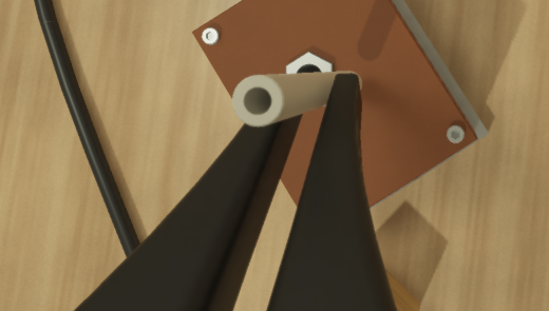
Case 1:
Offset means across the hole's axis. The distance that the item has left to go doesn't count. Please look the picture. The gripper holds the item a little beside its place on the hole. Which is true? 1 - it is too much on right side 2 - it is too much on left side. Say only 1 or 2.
1
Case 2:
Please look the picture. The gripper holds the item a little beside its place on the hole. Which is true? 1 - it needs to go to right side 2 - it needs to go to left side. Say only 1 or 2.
2
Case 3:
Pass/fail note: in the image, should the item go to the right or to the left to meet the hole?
To the left
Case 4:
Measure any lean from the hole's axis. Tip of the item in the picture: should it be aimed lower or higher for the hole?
lower
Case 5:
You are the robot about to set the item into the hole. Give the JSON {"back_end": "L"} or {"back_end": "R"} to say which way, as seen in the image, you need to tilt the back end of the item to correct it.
{"back_end": "L"}
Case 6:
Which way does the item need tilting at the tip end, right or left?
Right
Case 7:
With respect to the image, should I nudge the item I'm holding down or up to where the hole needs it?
up
